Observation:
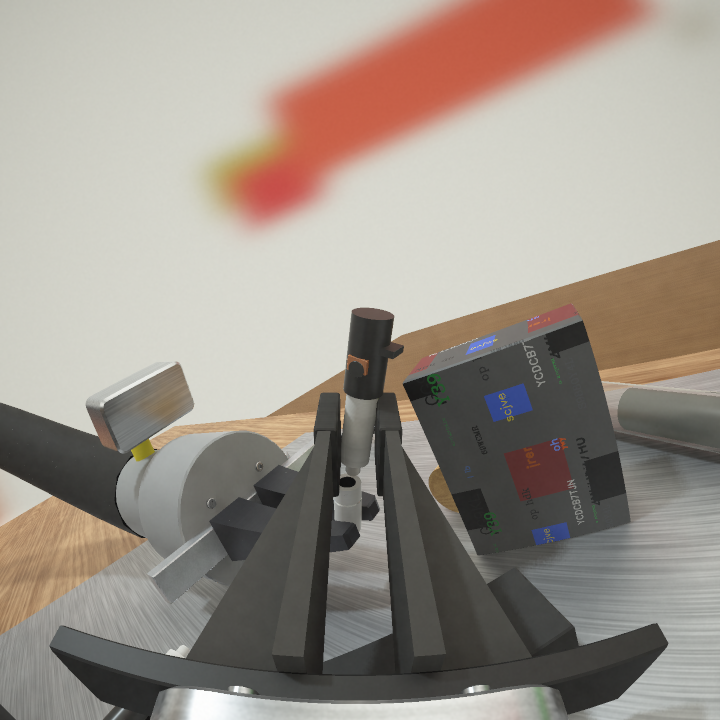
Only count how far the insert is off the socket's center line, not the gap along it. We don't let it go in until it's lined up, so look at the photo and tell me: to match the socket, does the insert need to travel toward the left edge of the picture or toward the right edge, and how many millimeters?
Toward the left edge, 2.1 mm
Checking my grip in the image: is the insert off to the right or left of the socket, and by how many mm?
Right, 2.1 mm
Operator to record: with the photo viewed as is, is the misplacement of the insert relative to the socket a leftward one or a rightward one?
Rightward
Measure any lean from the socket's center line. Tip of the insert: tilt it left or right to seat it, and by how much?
Right by 6°
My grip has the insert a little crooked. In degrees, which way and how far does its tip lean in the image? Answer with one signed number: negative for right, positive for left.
6°
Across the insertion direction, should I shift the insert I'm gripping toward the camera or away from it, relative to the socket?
I should shift it toward the camera.
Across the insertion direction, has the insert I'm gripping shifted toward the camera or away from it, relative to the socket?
It has shifted away from the camera.
